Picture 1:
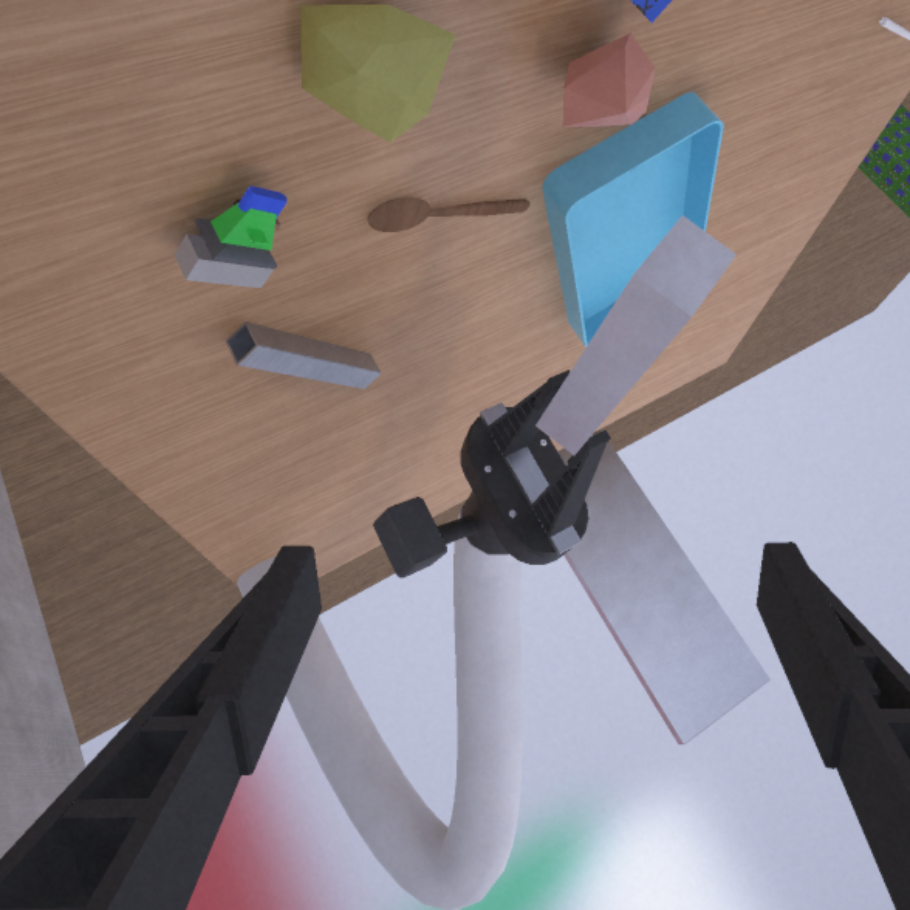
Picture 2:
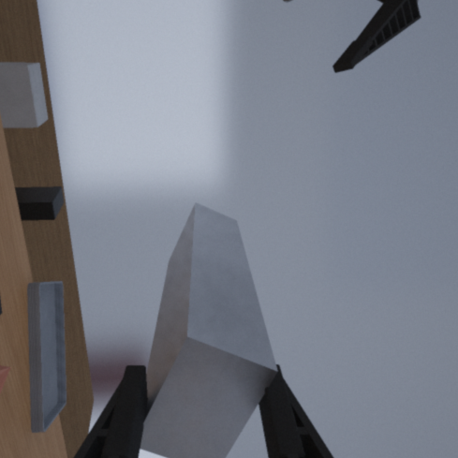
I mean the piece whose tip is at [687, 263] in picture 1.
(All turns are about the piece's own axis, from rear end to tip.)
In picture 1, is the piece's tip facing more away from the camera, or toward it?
Toward
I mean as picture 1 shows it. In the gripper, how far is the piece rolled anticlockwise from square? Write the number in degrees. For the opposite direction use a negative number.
+24
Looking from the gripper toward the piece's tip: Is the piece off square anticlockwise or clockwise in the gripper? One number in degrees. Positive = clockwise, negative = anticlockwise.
+24
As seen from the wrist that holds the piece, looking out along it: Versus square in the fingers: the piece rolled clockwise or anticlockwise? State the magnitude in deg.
Clockwise, 24 deg
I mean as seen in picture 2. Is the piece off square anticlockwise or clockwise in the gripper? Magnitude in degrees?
Clockwise, 24 deg
